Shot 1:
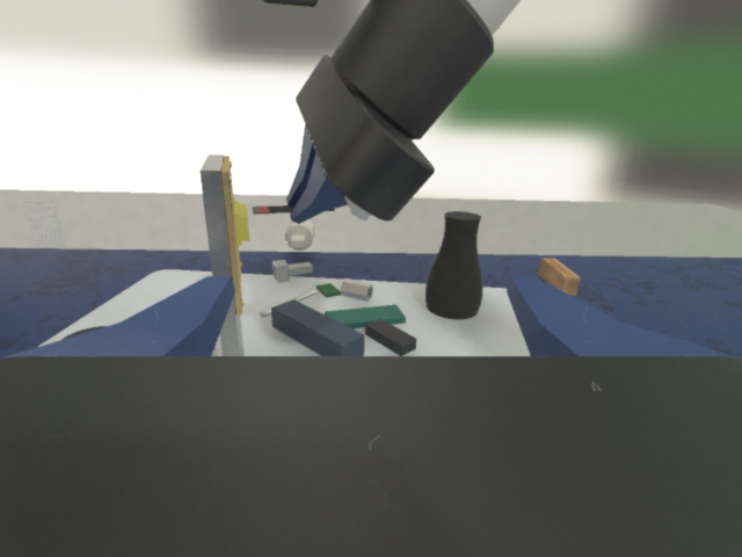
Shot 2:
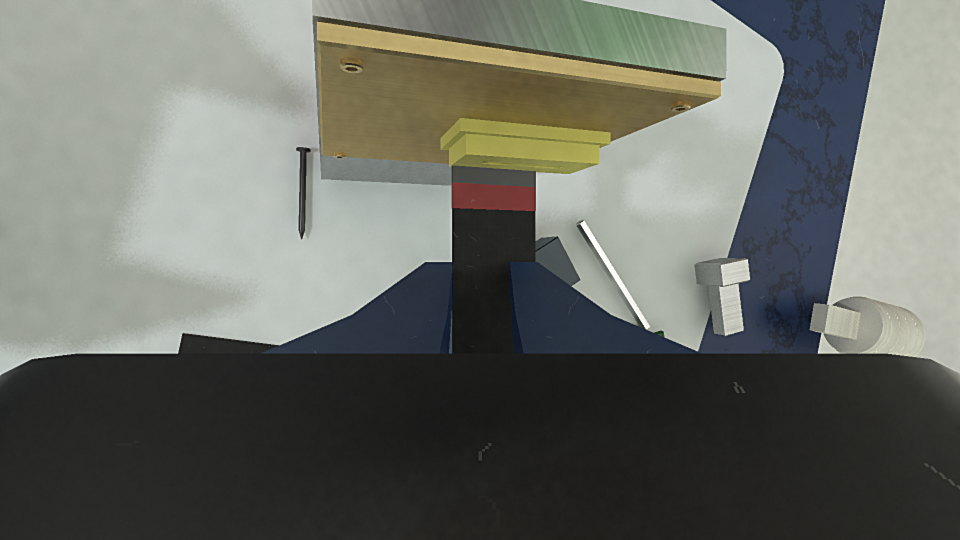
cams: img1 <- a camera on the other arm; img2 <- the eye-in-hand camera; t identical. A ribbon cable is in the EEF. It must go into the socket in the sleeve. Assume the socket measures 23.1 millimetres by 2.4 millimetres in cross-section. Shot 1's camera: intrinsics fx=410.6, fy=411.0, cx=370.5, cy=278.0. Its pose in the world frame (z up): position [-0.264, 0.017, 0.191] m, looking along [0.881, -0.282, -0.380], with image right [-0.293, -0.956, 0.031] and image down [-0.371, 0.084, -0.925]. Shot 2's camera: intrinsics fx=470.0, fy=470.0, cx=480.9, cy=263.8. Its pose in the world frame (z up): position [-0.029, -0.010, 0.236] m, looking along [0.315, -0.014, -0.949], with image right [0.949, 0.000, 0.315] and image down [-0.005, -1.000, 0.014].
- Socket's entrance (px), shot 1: (247, 221)
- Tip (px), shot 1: (252, 210)
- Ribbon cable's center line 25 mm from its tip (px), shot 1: (291, 208)
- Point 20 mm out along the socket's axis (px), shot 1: (277, 220)
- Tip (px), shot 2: (495, 168)
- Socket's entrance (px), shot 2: (523, 165)
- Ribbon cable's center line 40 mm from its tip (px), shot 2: (495, 332)
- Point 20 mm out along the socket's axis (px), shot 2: (523, 238)
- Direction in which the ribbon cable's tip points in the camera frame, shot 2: [0.00, -1.00, -0.01]
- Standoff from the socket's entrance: 3.5 mm
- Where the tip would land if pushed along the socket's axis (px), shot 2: (495, 154)
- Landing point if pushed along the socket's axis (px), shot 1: (247, 210)
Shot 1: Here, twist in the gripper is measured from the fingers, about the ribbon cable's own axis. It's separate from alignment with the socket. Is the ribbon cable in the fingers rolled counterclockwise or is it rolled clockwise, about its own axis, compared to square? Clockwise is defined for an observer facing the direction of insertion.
Clockwise
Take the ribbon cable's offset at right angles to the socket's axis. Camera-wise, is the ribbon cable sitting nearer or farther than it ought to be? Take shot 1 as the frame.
nearer
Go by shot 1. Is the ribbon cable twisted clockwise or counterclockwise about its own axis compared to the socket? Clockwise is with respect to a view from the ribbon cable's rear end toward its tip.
Clockwise
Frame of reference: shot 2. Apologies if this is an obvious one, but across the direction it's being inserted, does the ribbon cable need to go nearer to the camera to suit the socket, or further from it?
further
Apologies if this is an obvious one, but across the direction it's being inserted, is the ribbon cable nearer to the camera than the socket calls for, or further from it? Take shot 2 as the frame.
nearer
